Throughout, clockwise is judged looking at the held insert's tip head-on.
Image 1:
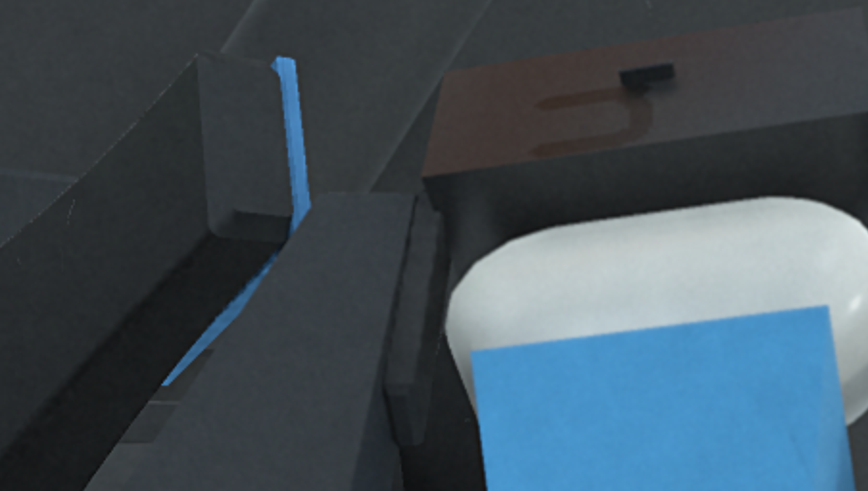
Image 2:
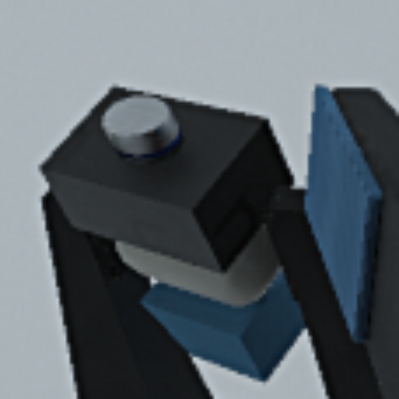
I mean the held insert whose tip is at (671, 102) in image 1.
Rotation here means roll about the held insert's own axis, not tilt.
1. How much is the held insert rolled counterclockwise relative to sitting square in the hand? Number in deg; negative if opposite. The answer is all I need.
-11.3
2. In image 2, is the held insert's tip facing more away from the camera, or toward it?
toward
